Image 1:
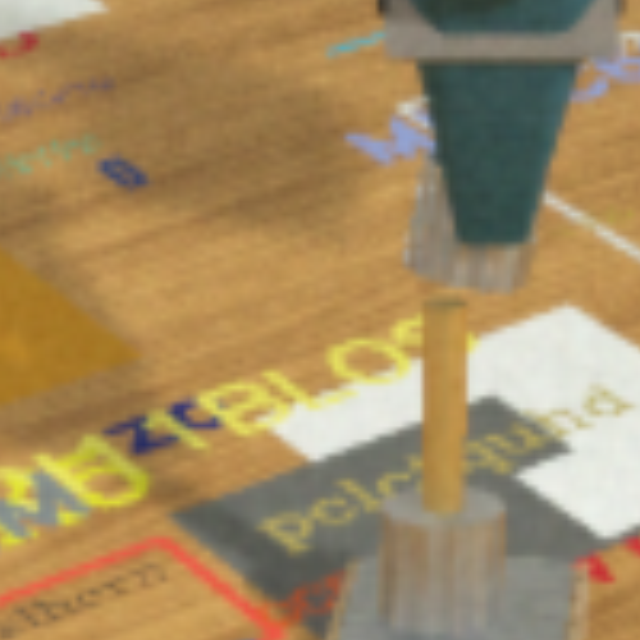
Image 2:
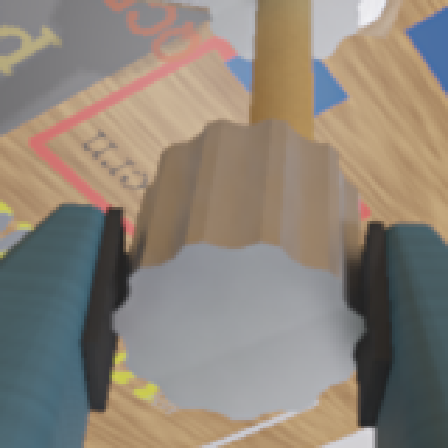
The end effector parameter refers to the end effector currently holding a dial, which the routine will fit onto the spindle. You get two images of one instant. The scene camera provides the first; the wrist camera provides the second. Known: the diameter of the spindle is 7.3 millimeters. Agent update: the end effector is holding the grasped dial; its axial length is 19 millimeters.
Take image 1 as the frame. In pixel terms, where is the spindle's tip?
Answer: (445, 303)

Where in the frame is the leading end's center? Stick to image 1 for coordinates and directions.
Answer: (464, 274)

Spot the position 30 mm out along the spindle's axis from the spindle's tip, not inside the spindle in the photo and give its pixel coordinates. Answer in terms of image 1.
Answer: (446, 128)

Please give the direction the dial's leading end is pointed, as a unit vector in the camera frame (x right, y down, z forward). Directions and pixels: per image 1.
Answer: [-0.20, 0.97, 0.10]

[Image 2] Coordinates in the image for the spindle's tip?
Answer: (278, 201)

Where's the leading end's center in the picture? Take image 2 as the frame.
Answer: (251, 207)

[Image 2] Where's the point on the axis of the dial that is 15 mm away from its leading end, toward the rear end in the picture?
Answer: (240, 308)

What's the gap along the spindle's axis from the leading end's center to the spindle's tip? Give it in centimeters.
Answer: 0.42 cm

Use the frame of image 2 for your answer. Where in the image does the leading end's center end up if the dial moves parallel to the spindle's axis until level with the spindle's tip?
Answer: (253, 177)

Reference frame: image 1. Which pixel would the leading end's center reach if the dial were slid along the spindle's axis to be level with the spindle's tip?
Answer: (464, 298)

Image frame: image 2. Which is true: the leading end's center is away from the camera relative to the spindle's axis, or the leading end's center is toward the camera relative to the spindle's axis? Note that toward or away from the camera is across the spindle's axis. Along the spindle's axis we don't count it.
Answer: toward

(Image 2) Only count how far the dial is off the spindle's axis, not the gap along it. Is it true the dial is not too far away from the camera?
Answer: Yes

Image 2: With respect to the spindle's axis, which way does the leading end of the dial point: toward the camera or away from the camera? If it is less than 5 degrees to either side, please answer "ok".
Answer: away

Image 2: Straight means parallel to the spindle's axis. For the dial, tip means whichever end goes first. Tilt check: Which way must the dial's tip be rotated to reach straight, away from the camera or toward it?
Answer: The tip must be rotated 11° toward the camera.

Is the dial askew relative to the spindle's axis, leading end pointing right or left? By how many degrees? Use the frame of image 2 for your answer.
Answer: right, 1 degree

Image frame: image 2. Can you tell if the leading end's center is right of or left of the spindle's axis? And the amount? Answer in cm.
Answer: left, 0.27 cm

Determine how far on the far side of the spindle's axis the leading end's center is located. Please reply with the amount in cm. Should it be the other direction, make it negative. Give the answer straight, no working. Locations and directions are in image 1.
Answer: 0.30

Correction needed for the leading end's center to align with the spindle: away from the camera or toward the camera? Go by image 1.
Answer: toward

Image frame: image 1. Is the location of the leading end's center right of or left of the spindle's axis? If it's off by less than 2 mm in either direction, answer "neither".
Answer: right

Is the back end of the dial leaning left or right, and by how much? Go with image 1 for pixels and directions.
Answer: Right, 10°

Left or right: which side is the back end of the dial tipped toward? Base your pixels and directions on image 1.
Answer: Right
